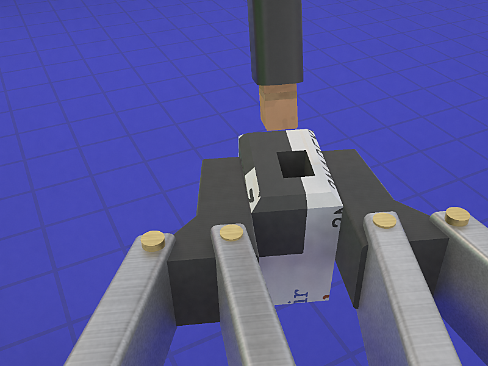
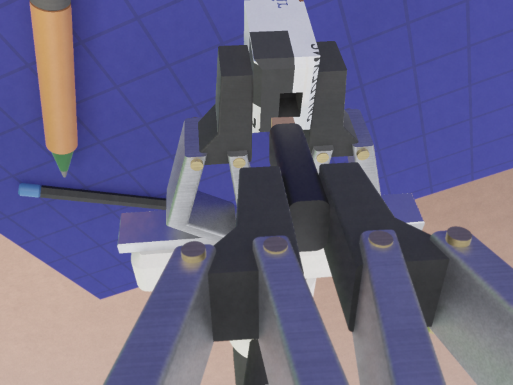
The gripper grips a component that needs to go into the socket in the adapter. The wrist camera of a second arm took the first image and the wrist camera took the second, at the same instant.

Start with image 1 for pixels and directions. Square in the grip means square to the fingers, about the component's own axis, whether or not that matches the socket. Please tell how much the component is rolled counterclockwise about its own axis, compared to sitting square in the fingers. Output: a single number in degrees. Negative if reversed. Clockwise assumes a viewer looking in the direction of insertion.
0
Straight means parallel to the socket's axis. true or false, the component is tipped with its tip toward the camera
true
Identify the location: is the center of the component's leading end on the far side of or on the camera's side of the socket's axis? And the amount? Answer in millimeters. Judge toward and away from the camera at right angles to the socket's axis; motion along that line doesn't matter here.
camera's side, 1 mm
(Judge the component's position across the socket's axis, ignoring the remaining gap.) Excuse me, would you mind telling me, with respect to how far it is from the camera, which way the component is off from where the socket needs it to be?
Too near the camera
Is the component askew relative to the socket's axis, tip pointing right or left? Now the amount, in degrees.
right, 5 degrees
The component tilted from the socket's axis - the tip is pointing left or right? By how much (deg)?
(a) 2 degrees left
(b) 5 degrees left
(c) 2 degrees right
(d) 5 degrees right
d
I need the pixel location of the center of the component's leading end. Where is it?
[278, 124]
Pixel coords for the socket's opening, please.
[295, 163]
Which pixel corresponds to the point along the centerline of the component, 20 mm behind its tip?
[274, 29]
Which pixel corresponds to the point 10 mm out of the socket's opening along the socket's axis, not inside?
[297, 127]
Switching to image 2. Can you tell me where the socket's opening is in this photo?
[290, 105]
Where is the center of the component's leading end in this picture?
[281, 131]
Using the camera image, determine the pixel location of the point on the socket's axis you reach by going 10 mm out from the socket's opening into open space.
[295, 126]
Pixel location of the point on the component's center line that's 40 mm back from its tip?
[301, 204]
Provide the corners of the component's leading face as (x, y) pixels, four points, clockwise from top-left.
[271, 117], [292, 116], [291, 143], [271, 144]
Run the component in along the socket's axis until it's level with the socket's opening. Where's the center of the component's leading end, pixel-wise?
[277, 106]
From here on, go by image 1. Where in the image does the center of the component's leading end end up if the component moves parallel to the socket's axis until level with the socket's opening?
[277, 165]
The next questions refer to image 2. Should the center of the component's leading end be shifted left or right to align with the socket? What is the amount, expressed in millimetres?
right, 4 mm
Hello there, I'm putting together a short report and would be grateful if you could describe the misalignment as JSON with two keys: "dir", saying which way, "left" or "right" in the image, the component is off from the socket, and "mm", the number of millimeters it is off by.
{"dir": "left", "mm": 4}
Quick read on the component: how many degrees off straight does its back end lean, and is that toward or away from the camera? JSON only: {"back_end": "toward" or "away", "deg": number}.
{"back_end": "toward", "deg": 18}
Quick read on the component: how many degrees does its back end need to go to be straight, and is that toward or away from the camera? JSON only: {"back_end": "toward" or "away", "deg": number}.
{"back_end": "away", "deg": 18}
